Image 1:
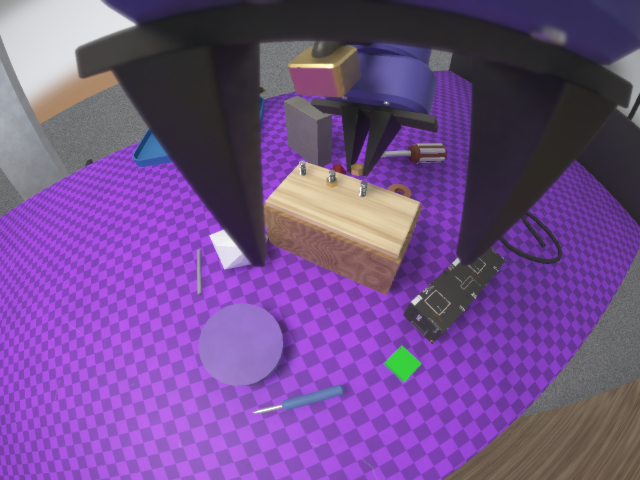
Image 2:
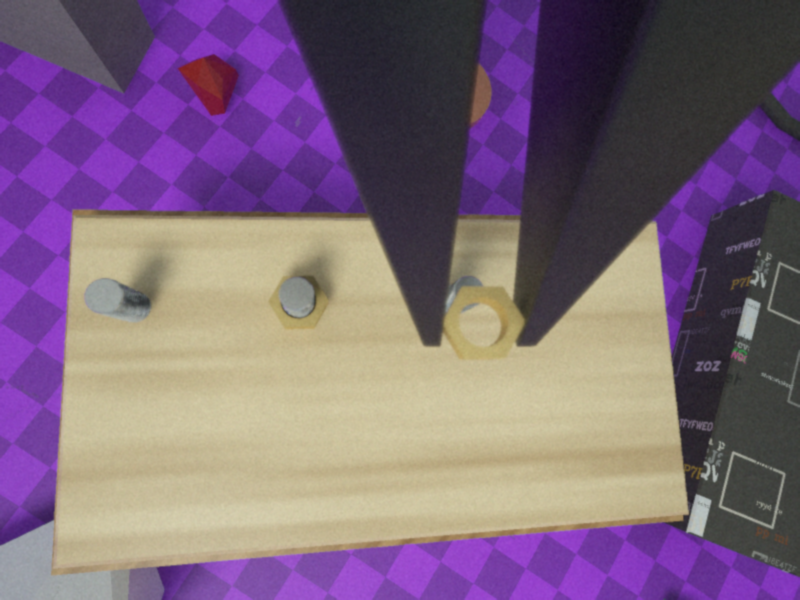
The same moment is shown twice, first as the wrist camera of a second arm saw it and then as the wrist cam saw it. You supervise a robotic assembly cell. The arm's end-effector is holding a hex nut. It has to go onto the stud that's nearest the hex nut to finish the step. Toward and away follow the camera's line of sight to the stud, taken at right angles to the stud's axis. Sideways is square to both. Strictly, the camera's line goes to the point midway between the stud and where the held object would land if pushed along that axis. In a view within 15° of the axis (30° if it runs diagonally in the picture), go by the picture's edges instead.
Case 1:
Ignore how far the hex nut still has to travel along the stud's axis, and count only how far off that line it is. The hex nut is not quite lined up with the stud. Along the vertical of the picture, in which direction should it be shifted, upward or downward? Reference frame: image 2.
Upward

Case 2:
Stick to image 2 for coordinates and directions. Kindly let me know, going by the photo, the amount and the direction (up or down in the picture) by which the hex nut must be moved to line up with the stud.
Up, 5.5 mm

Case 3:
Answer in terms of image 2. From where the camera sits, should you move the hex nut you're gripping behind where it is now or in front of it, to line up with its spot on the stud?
Behind

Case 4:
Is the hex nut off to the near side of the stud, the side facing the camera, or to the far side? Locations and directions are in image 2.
near

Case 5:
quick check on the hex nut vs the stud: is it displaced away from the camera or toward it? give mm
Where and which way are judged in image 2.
toward the camera, 6.6 mm

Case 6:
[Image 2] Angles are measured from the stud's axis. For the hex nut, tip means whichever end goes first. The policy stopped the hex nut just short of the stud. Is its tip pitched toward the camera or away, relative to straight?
Its tip is pitched away from the camera.

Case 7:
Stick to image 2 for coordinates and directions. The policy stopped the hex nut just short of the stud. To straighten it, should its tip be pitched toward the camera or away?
Its tip should be pitched toward the camera.

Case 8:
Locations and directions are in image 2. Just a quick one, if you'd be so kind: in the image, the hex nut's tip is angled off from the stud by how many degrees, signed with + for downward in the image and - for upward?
+4°
